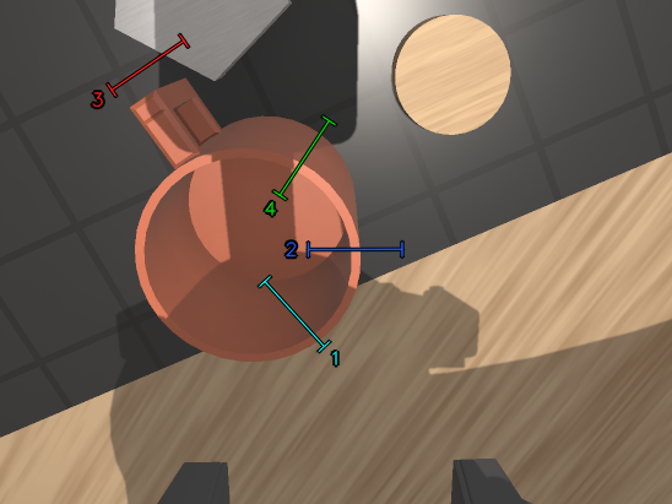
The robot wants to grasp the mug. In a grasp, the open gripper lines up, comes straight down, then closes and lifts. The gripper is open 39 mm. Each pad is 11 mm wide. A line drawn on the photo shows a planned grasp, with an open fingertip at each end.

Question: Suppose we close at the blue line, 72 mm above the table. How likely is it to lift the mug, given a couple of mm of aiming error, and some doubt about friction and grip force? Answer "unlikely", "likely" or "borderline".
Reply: likely
